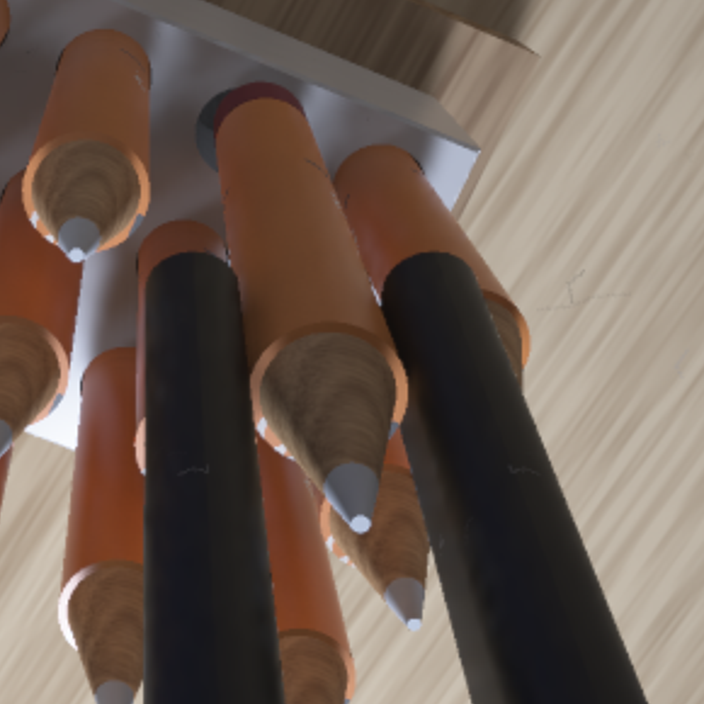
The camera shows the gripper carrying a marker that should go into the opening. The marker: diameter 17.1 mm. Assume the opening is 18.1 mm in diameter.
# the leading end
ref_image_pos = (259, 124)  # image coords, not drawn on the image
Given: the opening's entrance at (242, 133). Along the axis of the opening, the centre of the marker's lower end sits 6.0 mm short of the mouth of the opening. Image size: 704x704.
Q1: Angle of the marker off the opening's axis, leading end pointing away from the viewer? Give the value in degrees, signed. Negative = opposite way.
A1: -1
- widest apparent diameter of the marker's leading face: 82 px
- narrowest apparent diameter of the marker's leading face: 78 px
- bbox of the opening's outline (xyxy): [194, 86, 290, 179]
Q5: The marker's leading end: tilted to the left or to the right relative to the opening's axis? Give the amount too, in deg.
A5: 1° right
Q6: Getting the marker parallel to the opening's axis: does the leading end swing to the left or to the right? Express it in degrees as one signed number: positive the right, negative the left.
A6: -1
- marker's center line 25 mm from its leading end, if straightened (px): (274, 169)
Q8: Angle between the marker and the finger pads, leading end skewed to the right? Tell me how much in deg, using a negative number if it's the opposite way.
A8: +1
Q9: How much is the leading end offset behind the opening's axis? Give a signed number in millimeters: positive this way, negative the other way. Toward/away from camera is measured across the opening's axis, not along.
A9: -3
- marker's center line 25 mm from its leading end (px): (272, 174)
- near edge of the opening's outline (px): (229, 88)
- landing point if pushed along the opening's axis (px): (256, 115)
